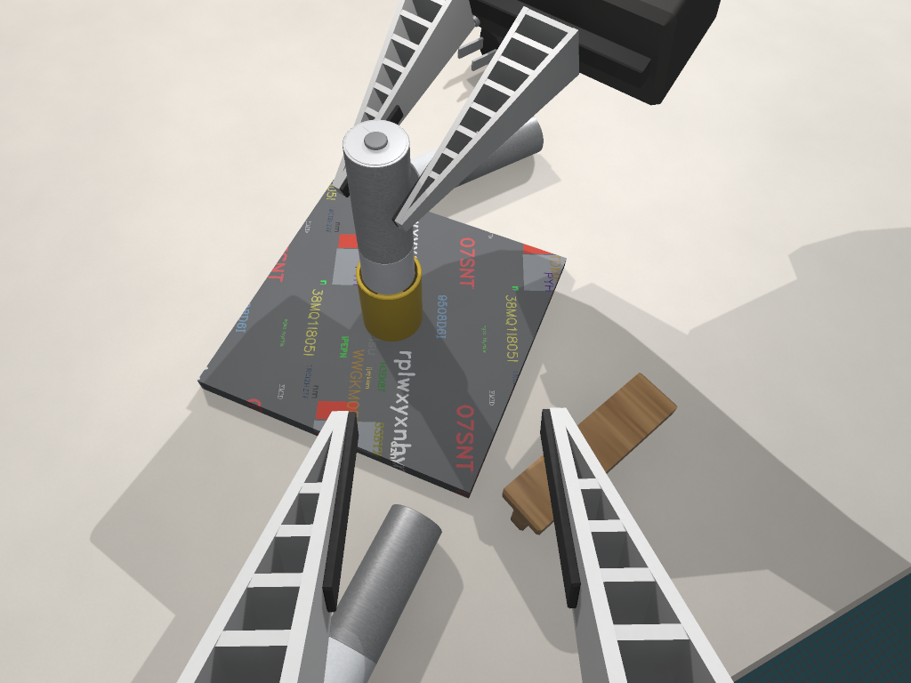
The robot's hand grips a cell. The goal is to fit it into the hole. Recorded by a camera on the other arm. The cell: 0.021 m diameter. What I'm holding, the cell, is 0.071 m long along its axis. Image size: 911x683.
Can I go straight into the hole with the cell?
Not yet. Shift the cell 0.9 mm to the far side. Then guide it straight in.
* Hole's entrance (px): (388,271)
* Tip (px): (388,273)
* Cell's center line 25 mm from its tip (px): (384,233)
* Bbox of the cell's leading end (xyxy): [362, 252, 414, 295]
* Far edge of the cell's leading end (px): (386,252)
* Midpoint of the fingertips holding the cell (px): (369,208)
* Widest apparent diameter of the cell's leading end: 53 px
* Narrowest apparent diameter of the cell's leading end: 43 px
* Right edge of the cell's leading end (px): (414,271)
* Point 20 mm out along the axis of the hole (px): (385,240)
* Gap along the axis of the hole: 0.2 mm
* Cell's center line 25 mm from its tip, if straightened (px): (384,233)
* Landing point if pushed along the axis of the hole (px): (388,273)
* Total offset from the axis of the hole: 0.9 mm
